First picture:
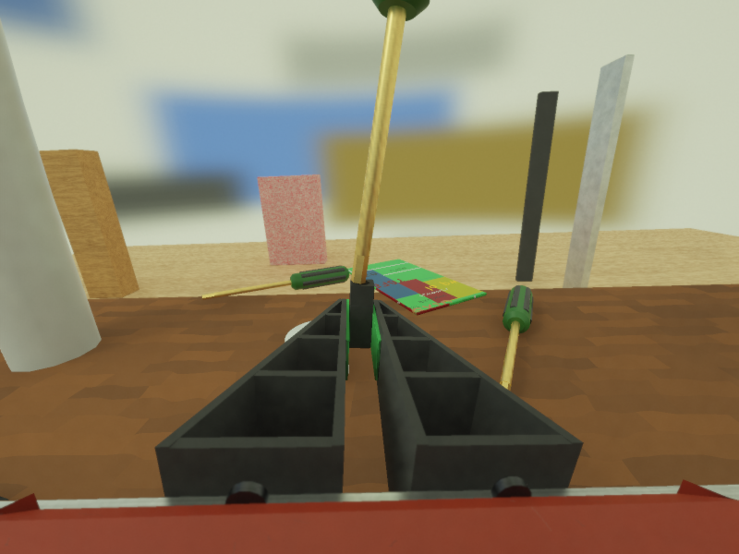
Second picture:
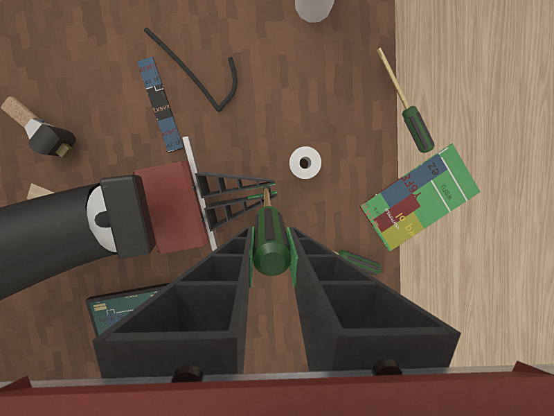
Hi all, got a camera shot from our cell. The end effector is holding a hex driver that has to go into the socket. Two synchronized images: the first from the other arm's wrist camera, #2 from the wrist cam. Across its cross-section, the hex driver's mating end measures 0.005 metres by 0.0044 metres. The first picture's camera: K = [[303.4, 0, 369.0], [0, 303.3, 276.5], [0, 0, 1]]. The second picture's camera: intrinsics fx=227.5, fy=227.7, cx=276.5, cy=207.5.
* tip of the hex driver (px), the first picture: (358, 282)
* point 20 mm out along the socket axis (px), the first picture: (365, 224)
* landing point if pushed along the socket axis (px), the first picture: (358, 283)
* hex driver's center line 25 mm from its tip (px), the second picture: (266, 196)
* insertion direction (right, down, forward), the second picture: [-0.05, -0.21, 0.98]
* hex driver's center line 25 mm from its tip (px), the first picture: (368, 208)
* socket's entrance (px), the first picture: (362, 282)
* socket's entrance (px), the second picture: (267, 191)
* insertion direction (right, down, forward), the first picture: [-0.06, 0.95, 0.30]
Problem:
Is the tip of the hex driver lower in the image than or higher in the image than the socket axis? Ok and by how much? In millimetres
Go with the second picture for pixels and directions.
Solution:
1.3 mm higher
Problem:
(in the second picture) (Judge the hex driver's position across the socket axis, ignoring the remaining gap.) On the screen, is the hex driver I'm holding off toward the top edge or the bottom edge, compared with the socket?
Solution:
top
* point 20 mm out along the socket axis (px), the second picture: (267, 194)
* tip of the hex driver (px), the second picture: (266, 190)
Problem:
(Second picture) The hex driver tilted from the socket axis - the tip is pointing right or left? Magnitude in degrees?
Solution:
1 degree left
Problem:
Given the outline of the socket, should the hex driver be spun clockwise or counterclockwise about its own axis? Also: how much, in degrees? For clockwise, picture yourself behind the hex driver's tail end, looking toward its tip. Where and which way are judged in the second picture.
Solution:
Unclear from this view: somewhere between 7 degrees clockwise and 39 degrees counterclockwise. A closer look or another angle would help.
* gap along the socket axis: 0.3 mm
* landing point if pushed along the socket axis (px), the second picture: (266, 190)
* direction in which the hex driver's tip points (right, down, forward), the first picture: [-0.15, 0.95, 0.29]
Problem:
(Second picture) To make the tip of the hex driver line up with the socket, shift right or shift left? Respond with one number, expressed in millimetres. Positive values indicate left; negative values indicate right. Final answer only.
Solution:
-1.1
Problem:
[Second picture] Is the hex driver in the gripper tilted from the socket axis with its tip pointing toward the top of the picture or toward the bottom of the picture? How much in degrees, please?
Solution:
5 degrees up
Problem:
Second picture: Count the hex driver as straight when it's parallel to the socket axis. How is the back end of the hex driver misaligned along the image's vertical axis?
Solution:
Tilted down
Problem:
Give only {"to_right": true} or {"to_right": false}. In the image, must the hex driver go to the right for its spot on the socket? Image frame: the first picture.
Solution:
{"to_right": true}
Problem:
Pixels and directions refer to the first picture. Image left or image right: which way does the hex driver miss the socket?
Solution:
Image left
